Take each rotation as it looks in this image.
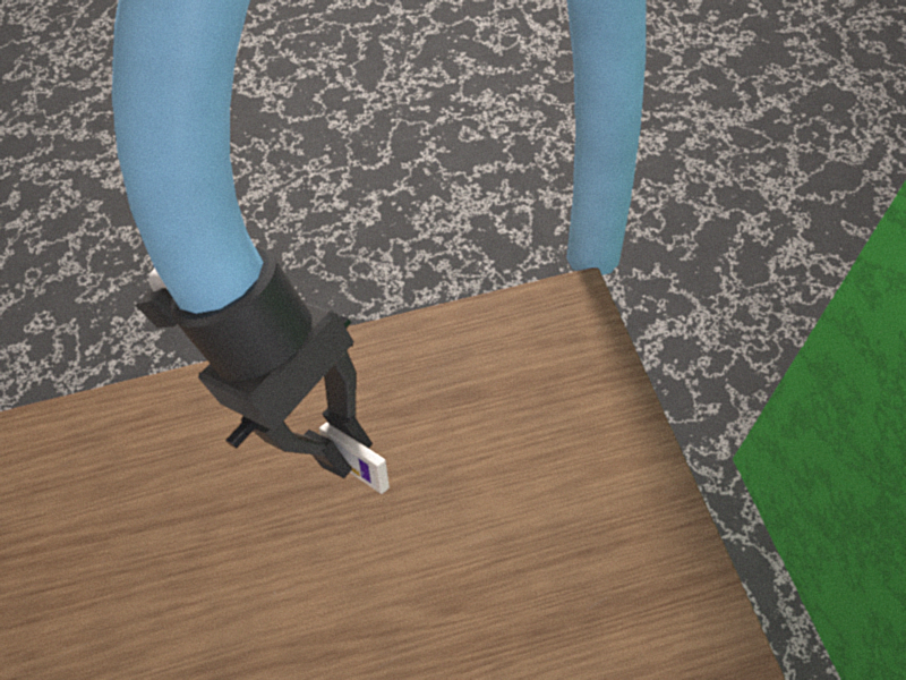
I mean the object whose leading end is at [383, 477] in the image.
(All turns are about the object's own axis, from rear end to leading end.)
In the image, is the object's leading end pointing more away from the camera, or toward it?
toward
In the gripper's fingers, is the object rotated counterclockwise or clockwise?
clockwise
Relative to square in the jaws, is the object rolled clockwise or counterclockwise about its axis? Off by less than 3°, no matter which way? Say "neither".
clockwise
